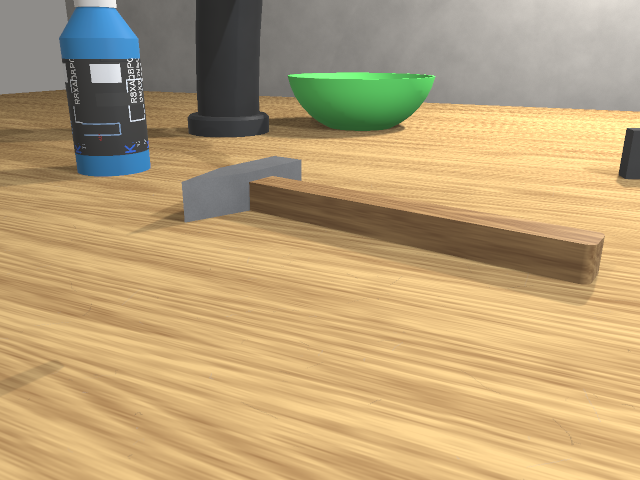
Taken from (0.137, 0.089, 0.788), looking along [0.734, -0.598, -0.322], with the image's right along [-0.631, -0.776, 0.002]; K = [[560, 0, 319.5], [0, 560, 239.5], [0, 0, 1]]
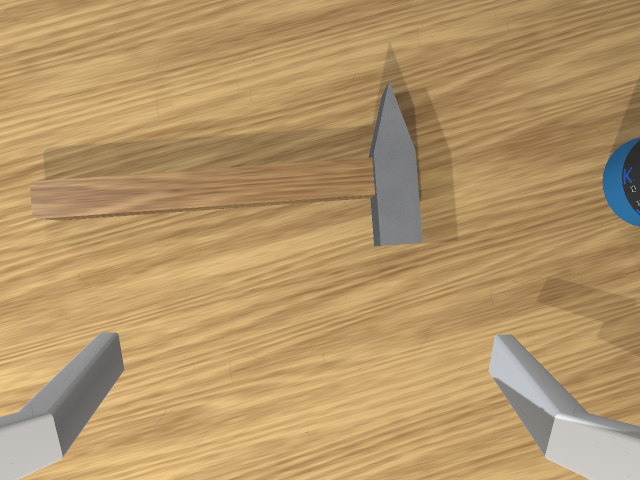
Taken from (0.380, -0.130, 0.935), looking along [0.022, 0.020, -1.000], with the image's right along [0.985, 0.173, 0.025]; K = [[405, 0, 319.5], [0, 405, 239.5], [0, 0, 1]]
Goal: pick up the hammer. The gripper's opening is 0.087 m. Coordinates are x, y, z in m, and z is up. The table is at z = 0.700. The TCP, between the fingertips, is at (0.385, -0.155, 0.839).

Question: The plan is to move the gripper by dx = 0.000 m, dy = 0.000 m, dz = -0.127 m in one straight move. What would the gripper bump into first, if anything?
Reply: Nothing

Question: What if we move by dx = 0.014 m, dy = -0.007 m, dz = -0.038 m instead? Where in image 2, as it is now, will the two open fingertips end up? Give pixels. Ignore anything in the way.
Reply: (215, 349) and (478, 351)

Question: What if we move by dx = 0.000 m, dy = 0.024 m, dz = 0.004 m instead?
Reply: (133, 249) and (516, 254)
